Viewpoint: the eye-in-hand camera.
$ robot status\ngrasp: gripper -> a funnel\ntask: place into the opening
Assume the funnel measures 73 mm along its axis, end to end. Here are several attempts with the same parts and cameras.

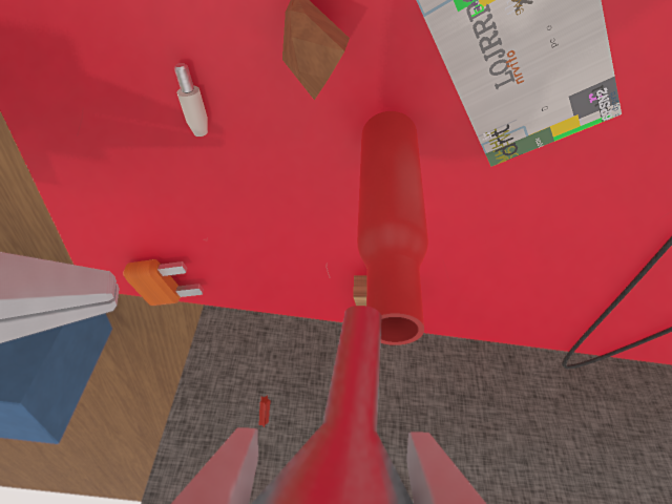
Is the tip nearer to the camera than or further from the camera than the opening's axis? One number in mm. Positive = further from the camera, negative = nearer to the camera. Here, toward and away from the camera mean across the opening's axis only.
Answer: -12.6
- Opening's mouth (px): (395, 329)
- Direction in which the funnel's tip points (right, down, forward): [0.15, -0.77, 0.62]
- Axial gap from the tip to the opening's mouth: 3.6 mm

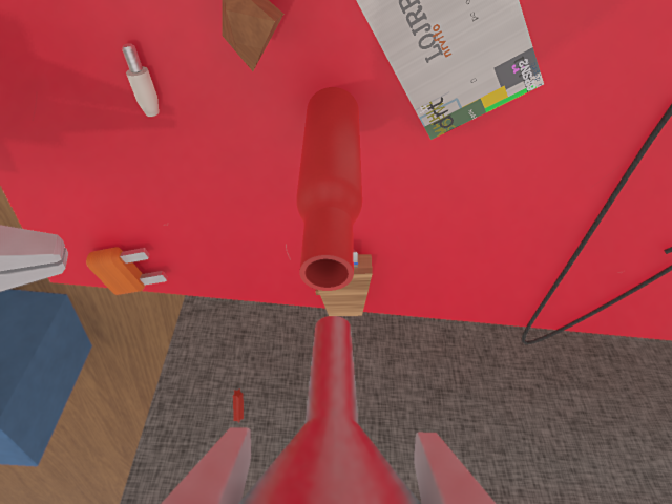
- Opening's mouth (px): (326, 273)
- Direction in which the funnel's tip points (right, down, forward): [0.01, -0.63, 0.78]
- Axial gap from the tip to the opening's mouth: 20.6 mm

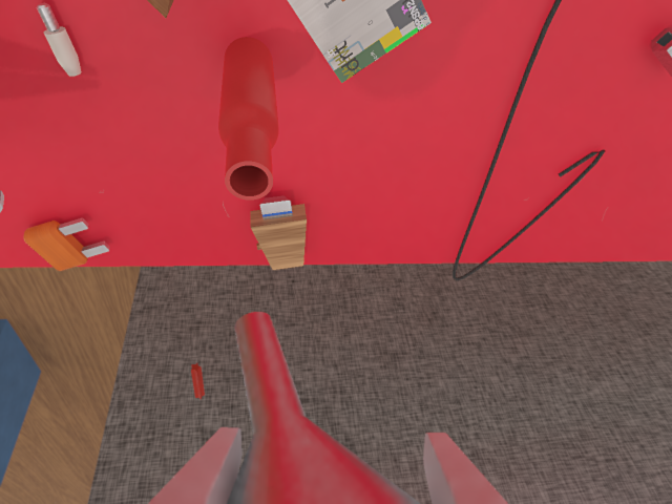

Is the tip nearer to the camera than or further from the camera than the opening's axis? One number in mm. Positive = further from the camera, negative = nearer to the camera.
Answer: 4.5
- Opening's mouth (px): (249, 181)
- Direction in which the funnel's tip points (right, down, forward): [-0.32, -0.68, 0.66]
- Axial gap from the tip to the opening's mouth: 59.1 mm

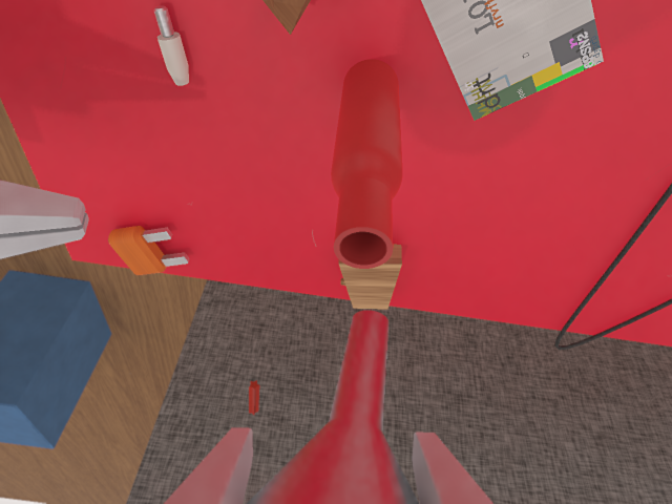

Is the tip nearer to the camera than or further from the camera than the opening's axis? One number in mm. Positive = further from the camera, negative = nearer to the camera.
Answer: 10.3
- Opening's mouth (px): (363, 248)
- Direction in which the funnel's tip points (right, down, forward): [0.18, -0.71, 0.68]
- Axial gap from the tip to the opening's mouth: 18.1 mm

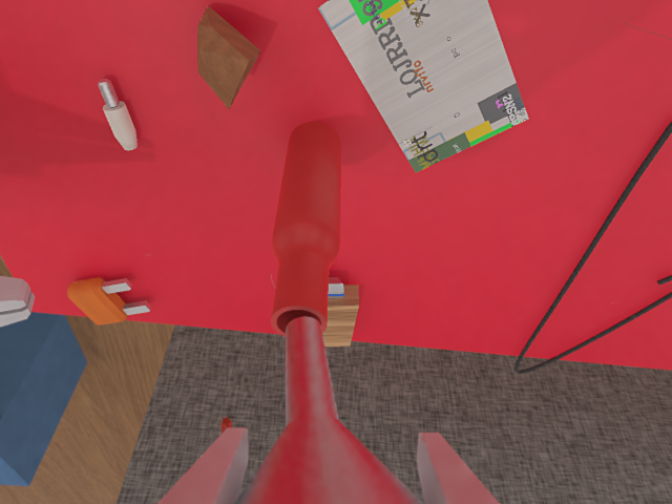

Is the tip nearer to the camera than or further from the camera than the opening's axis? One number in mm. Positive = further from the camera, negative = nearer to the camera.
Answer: -5.7
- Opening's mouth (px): (299, 323)
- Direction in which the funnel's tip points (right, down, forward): [-0.12, -0.62, 0.78]
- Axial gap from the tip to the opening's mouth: 6.0 mm

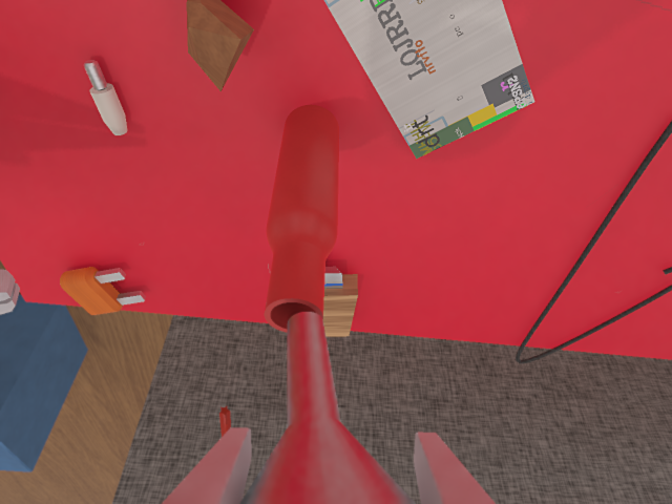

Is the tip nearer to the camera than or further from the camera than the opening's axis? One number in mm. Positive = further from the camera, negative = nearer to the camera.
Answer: -2.5
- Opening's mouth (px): (293, 316)
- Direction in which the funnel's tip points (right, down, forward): [-0.11, -0.68, 0.73]
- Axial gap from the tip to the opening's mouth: 3.7 mm

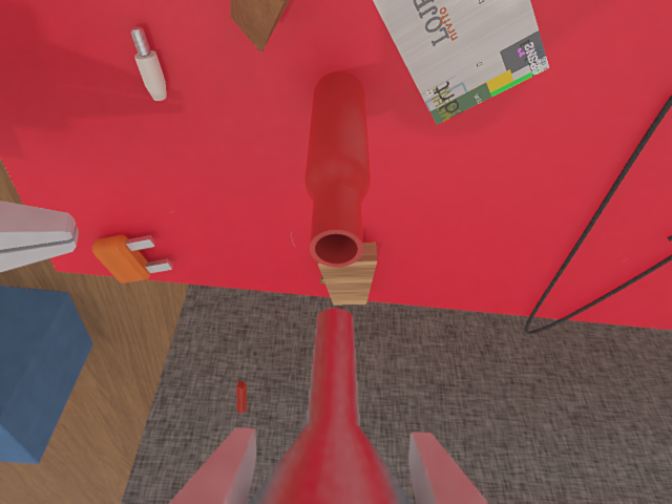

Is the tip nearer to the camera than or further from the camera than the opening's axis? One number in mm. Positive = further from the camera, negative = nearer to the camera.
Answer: 0.0
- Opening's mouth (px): (336, 249)
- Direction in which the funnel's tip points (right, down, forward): [0.02, -0.73, 0.69]
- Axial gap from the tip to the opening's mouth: 27.2 mm

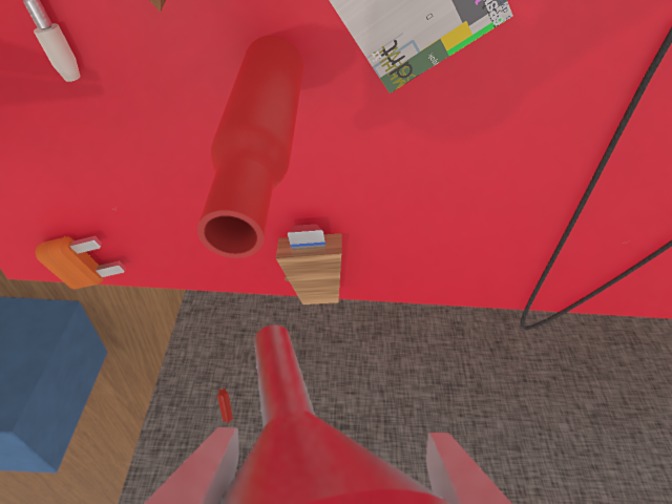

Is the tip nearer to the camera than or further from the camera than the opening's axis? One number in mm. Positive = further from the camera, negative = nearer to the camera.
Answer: 26.4
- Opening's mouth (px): (230, 235)
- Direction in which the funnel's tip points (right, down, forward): [-0.25, -0.52, 0.82]
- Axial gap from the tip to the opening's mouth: 12.1 mm
